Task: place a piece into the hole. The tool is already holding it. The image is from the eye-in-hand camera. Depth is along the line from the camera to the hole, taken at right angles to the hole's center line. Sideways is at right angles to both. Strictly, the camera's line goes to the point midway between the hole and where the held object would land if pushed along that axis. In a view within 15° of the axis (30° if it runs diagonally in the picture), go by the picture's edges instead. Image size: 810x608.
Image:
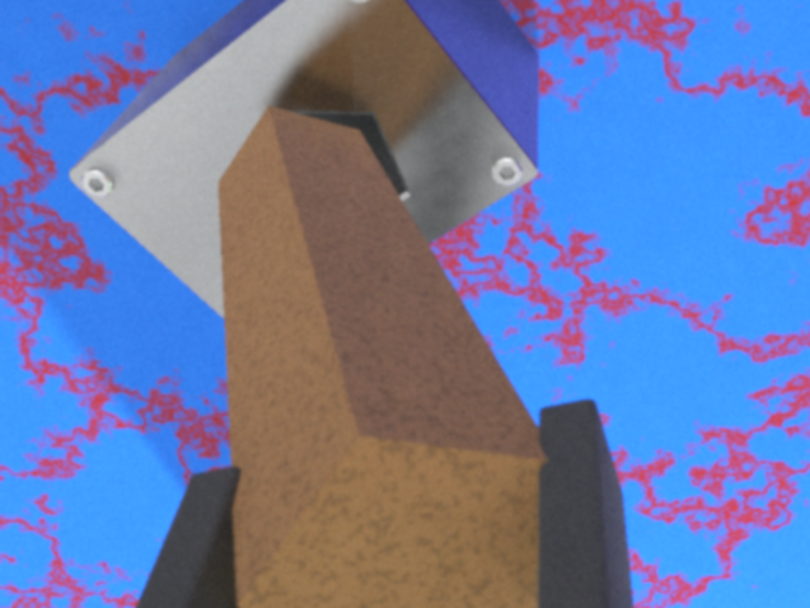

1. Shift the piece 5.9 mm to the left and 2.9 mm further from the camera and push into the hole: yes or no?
No. That move goes the wrong way. Swing the piece's tail end 12° to the left and 18° further from the camera, pivoting on its tip. Twist it 21° anticlockwise, as seen from its tail end. Move the piece 5.9 mm to the right and 2.9 mm further from the camera. Then push it straight in.
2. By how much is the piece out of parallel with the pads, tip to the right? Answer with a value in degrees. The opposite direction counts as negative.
-20
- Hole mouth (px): (332, 172)
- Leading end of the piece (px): (298, 177)
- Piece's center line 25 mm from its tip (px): (311, 216)
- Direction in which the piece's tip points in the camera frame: [-0.32, -0.39, 0.87]
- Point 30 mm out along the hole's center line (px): (303, 244)
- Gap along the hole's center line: 12.6 mm
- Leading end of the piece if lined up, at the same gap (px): (321, 200)
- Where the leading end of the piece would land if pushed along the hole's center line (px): (311, 150)
